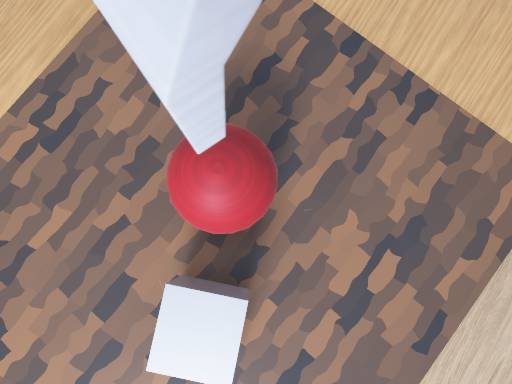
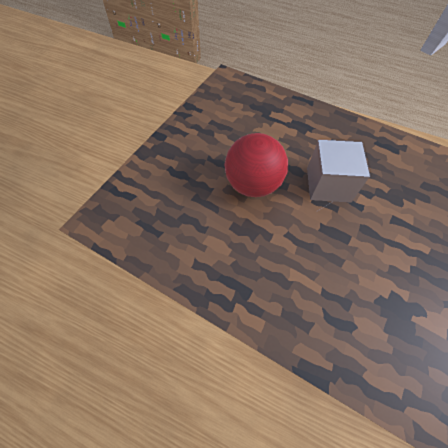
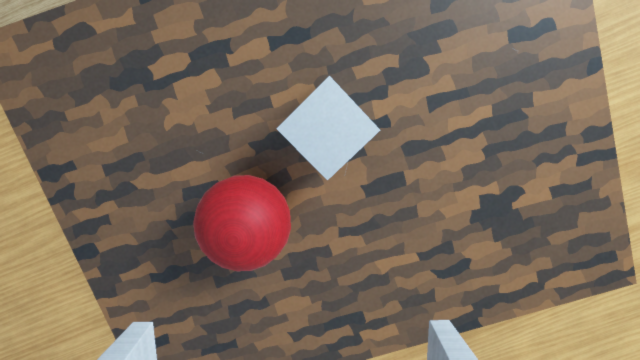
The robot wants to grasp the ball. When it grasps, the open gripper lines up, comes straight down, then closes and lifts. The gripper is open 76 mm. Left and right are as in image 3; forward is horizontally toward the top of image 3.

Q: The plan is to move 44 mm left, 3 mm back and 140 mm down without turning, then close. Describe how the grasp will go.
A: It's held firmly, and lifts cleanly.
